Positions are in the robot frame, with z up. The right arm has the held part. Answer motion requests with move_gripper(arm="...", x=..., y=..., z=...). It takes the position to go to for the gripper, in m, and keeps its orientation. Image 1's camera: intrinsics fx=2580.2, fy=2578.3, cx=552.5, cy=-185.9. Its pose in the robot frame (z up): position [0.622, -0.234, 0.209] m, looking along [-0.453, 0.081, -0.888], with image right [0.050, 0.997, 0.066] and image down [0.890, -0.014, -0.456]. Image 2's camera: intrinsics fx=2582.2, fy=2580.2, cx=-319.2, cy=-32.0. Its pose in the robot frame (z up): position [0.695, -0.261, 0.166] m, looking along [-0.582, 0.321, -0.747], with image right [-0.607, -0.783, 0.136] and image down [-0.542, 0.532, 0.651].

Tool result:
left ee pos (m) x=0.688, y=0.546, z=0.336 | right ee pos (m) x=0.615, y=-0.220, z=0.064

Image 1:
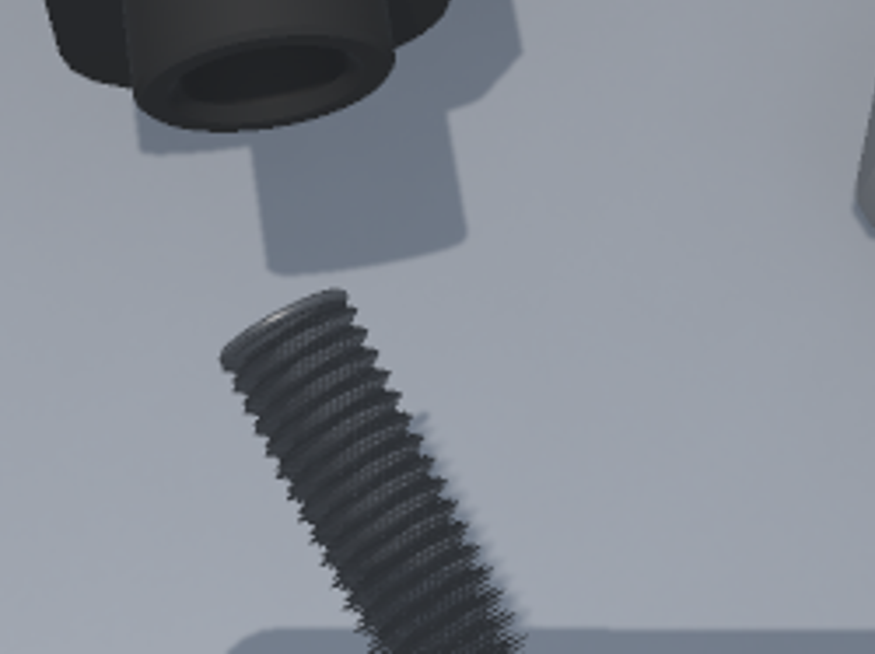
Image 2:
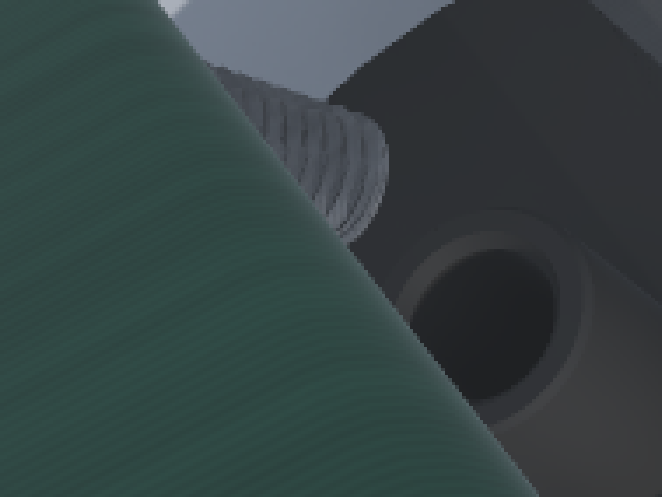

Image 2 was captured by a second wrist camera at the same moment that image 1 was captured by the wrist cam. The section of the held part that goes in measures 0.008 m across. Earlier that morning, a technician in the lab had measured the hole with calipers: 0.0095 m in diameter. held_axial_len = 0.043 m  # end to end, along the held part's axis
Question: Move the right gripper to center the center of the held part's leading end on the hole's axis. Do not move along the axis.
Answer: move_gripper(arm="right", x=0.615, y=-0.219, z=0.067)
